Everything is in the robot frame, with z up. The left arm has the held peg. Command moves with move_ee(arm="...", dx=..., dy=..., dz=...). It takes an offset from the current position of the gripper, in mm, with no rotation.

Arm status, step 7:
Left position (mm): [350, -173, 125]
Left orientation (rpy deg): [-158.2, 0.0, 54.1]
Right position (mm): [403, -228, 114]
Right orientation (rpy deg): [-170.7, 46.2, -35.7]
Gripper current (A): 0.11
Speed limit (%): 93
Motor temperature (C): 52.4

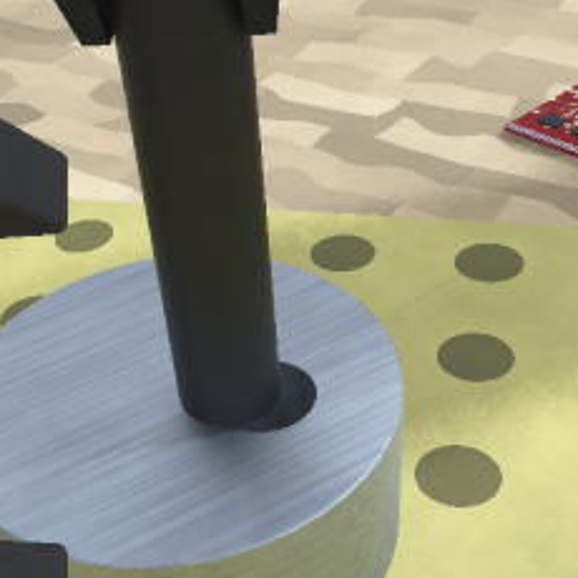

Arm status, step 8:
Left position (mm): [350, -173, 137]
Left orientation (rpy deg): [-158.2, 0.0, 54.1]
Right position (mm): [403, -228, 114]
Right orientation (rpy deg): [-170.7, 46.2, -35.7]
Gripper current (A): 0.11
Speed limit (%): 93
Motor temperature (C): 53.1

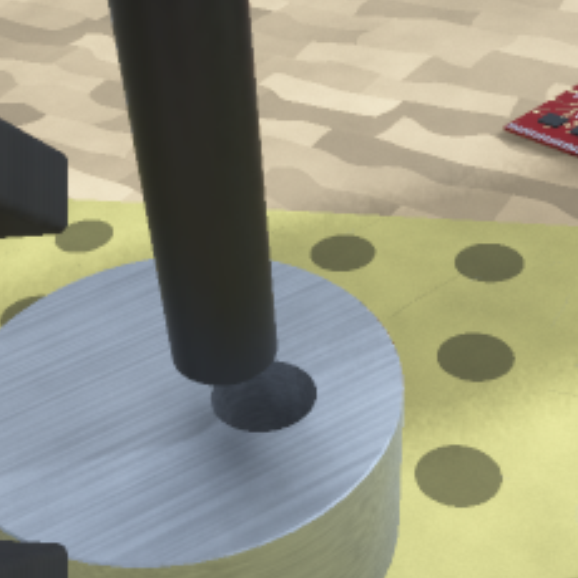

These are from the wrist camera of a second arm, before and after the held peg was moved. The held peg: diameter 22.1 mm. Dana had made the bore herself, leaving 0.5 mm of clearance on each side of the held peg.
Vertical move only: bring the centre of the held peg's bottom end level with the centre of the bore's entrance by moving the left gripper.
move_ee(arm="left", dx=0, dy=0, dz=-12)

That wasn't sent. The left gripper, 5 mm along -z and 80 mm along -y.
move_ee(arm="left", dx=0, dy=-80, dz=-5)
